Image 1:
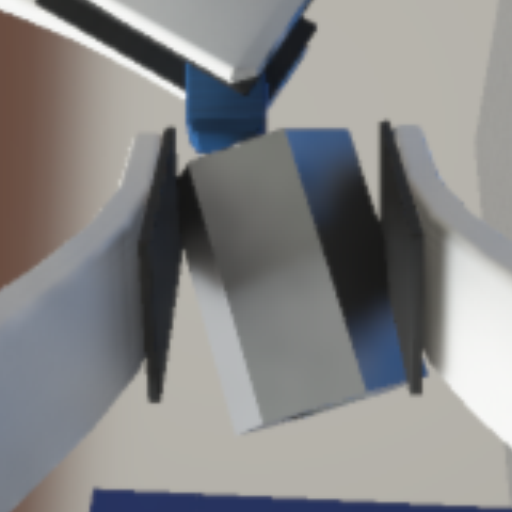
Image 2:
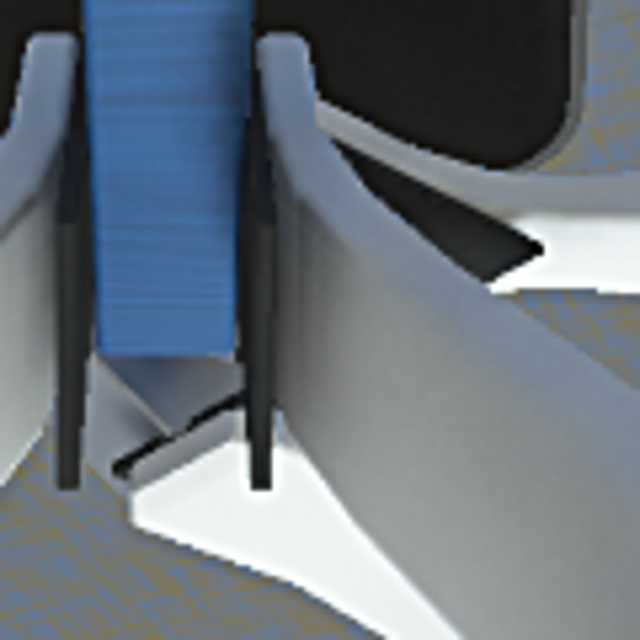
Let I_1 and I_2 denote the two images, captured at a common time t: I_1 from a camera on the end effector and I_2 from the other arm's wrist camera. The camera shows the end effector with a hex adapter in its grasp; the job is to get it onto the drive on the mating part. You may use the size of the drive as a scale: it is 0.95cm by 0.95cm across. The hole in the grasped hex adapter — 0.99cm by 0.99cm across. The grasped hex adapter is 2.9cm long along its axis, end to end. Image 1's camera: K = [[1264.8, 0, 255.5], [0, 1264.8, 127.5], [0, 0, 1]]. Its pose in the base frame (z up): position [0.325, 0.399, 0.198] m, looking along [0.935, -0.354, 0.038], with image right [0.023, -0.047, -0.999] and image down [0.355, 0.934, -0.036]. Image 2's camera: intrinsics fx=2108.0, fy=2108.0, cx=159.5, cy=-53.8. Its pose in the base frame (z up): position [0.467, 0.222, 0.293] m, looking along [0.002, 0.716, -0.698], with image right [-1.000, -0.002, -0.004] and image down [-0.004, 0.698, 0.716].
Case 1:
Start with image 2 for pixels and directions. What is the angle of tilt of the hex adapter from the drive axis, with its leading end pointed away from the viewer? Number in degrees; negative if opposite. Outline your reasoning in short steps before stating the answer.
Leading end at x=207, y=287
20 mm back along its center line: x=179, y=355
If it were straight, that would be at x=202, y=417
The difference has a component of 56.5 px away from the viewer
At about 11.03 px/mm, that's 56.5 / 11.03 = 5.1 mm
Its rear end leans asin(5.1 / 20) = 15° that way, so its leading end points toward the viewer
So: -15
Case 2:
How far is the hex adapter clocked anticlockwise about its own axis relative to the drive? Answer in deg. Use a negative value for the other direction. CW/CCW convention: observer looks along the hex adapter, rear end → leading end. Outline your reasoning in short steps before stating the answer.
Across its leading end, its midline runs from x=79, y=251 to x=336, y=323
Matched to the drive, that would run from x=74, y=280 to x=339, y=293
So it's rolled about 13° anticlockwise
So: 13
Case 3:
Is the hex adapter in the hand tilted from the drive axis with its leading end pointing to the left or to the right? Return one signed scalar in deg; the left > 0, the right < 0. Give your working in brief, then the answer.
Leading end at x=207, y=287
20 mm back along its center line: x=179, y=355
If it were straight, that would be at x=202, y=417
The difference has a component of 24.5 px to the left
At about 12.3 px/mm, that's 24.5 / 12.3 = 2.0 mm
Its rear end leans asin(2.0 / 20) = 6° that way, so its leading end points to the right
So: -6
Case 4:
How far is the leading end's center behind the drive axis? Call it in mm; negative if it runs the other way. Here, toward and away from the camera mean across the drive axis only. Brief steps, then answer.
Image 2: leading end at x=207, y=287, drive at x=165, y=304
Image 1: leading end at x=256, y=159, drive at x=227, y=142
Let g be the gap along the axis, d the offset away from image 2's camera, and s the offset to the right in image 2
s ≈ 3.0 mm
In image 2 it looks -1.3 mm out along the axis: 0.51 g - 0.86 d + 0.02 s = -1.3
In image 1 it looks 1.9 mm out along the axis: 0.94 g - 0.02 d - 0.34 s = 1.9
Solving: g = 3.2 mm, d = 3.5 mm
So: 3.5
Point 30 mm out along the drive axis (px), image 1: x=231, y=397
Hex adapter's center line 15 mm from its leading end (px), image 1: x=293, y=282
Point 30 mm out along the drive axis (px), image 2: x=164, y=493
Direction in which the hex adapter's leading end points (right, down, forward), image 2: [0.09, -0.42, -0.90]
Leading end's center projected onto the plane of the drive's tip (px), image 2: x=208, y=263
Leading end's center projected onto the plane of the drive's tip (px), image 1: x=255, y=132
